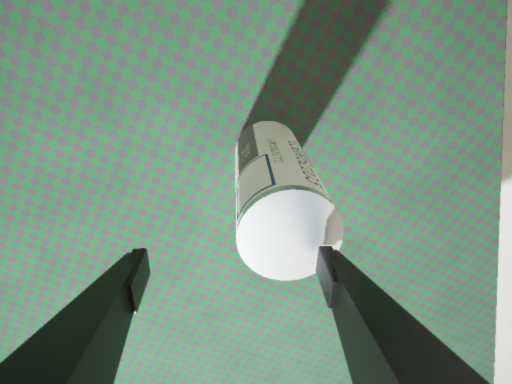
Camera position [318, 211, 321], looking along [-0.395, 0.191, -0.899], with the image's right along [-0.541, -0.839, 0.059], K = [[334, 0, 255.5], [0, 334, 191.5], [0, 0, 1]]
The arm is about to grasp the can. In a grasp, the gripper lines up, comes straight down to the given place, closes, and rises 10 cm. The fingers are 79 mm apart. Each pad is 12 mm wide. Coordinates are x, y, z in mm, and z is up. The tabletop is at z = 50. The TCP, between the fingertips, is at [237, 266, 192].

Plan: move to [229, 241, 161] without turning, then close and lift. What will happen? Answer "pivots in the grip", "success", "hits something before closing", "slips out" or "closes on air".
success

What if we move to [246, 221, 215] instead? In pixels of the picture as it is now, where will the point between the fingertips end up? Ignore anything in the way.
[322, 224]

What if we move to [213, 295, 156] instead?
[217, 271]

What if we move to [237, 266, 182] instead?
[234, 247]

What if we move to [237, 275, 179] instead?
[220, 252]

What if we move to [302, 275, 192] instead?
[124, 162]

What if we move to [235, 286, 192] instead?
[202, 281]

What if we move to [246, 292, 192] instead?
[180, 273]

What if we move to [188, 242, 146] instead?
[308, 247]
